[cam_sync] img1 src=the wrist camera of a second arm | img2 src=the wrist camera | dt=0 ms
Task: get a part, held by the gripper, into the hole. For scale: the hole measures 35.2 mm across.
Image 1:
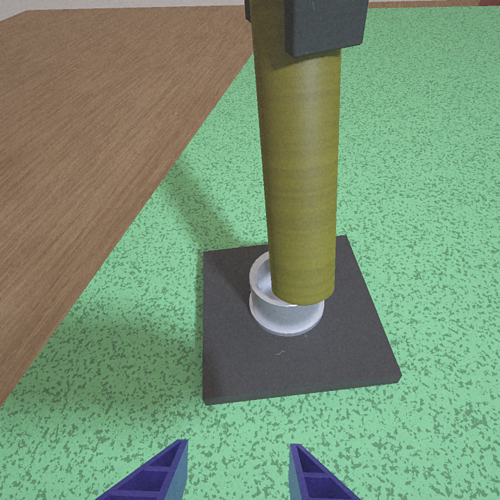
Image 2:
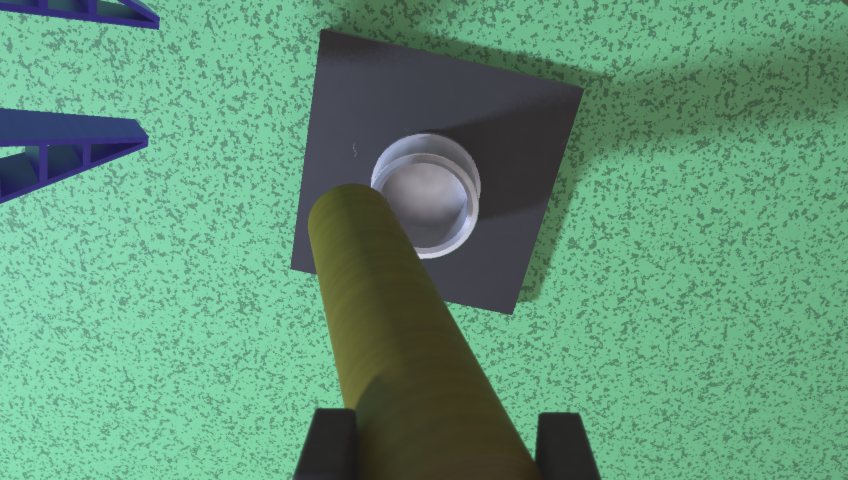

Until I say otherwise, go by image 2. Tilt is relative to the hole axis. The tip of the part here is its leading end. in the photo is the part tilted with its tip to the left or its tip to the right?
left

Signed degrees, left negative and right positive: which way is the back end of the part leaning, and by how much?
+18°
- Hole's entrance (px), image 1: (286, 274)
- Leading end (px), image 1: (302, 288)
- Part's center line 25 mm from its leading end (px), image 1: (301, 244)
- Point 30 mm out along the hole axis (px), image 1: (286, 238)
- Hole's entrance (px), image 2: (422, 208)
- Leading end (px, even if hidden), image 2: (350, 221)
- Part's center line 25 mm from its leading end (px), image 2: (362, 253)
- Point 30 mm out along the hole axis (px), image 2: (419, 237)
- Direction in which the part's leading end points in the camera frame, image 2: [-0.27, -0.44, 0.86]
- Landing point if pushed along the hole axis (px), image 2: (358, 204)
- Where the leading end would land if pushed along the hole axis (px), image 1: (301, 309)
